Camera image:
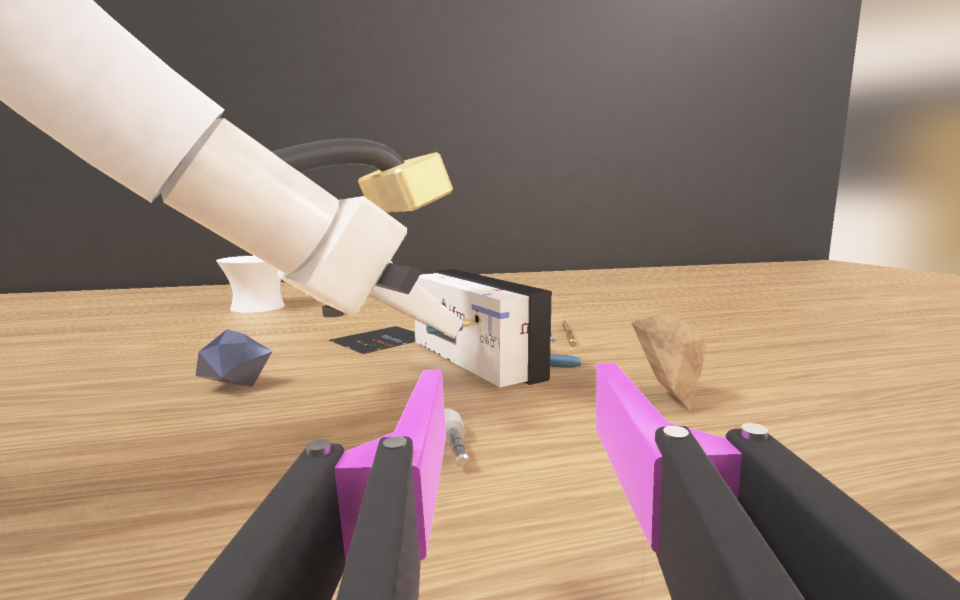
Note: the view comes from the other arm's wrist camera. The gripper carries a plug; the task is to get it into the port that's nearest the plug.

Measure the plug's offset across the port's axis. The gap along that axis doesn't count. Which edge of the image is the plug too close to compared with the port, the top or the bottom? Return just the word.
bottom

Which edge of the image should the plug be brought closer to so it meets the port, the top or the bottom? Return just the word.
top
